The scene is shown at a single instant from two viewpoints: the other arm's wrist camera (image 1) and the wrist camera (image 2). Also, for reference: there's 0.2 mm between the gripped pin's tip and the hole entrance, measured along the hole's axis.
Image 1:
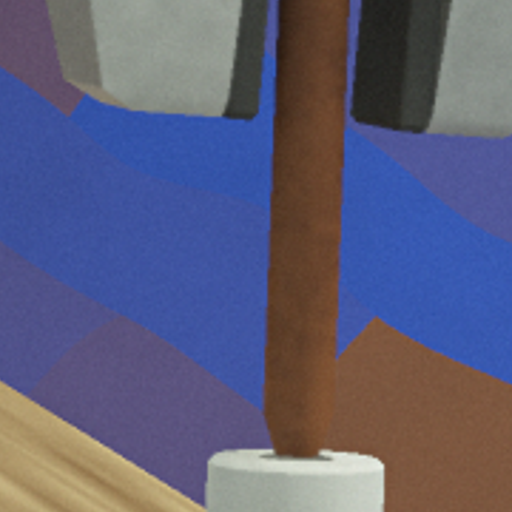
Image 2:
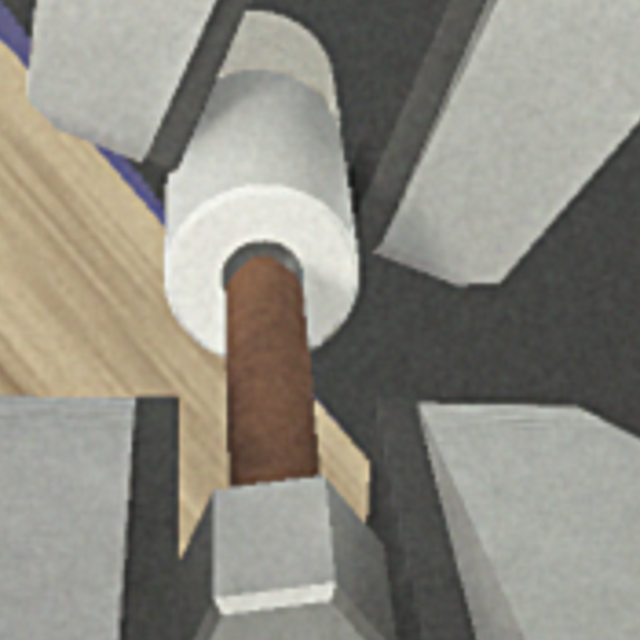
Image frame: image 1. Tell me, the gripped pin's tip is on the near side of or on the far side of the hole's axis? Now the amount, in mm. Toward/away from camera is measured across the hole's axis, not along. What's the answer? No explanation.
near side, 0.1 mm
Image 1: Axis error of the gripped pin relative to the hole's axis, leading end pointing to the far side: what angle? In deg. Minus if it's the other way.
0
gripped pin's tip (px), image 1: (296, 455)
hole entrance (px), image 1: (296, 457)
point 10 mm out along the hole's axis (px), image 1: (303, 299)
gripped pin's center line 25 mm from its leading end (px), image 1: (311, 59)
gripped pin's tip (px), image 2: (263, 278)
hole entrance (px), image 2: (262, 278)
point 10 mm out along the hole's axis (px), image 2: (266, 357)
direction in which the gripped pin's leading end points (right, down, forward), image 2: [-0.11, -0.32, 0.94]
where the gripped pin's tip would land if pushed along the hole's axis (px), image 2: (263, 276)
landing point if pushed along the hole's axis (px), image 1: (296, 457)
